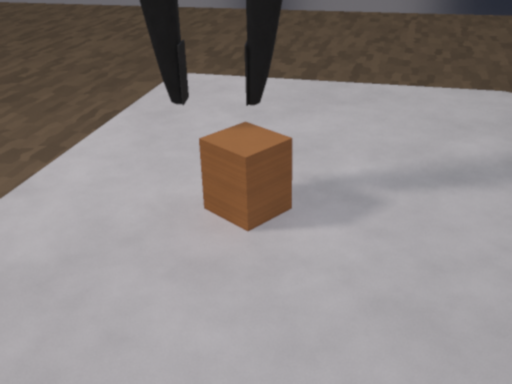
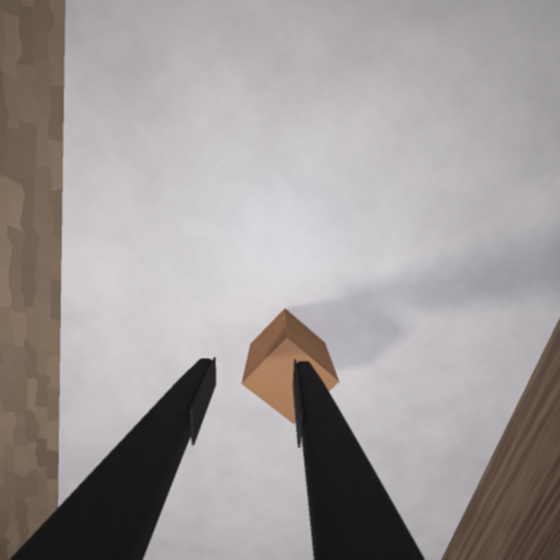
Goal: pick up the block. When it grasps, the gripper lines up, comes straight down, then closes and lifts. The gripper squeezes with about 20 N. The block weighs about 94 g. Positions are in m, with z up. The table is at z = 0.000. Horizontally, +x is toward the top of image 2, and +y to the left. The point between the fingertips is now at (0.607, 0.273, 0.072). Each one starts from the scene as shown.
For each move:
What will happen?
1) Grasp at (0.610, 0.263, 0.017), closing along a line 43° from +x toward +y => A finger hits the block on the way in.
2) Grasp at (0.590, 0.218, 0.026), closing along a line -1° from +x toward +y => It slips out as the fingers close.
